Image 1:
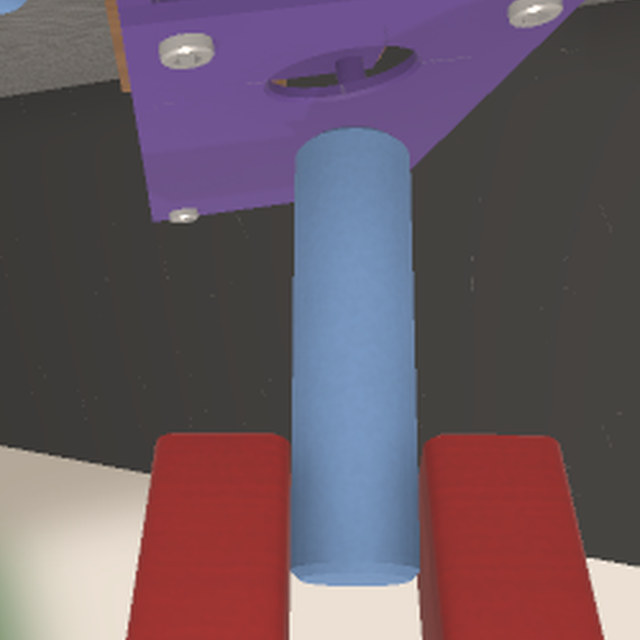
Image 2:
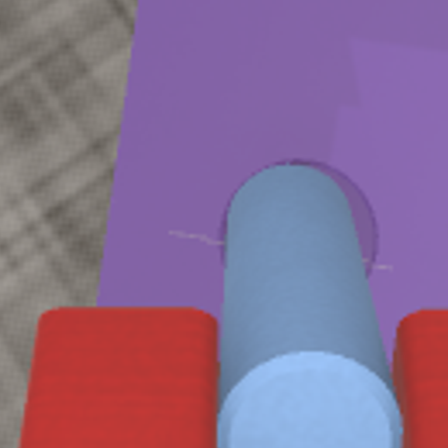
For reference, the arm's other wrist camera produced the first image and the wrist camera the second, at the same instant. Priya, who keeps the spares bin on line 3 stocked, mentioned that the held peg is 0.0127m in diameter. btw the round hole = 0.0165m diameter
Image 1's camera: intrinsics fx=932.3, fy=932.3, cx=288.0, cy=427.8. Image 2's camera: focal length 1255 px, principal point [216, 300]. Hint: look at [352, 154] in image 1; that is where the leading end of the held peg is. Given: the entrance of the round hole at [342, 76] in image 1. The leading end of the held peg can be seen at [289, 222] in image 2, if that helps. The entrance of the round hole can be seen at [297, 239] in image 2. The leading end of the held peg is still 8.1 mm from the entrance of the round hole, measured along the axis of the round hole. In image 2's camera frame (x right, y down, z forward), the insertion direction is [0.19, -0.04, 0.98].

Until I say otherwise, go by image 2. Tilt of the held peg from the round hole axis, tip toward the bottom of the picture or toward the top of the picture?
up

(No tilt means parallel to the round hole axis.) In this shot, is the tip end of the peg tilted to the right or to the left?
It's tilted to the left.

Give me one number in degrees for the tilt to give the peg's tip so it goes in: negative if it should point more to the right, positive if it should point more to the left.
-9°

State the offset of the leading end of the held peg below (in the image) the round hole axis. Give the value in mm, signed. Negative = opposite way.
-1.7

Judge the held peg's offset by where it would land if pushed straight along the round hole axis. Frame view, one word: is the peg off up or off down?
up

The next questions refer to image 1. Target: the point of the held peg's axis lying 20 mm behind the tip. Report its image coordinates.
[353, 322]

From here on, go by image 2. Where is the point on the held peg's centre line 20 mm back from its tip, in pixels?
[296, 294]

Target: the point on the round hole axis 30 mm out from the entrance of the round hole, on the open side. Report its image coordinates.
[254, 237]

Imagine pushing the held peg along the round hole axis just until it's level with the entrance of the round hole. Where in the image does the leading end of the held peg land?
[298, 223]

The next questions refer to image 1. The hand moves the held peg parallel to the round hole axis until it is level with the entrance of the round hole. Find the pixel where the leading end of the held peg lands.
[341, 81]

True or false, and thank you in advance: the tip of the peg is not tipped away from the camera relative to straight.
False

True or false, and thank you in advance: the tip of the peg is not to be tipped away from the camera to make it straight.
True
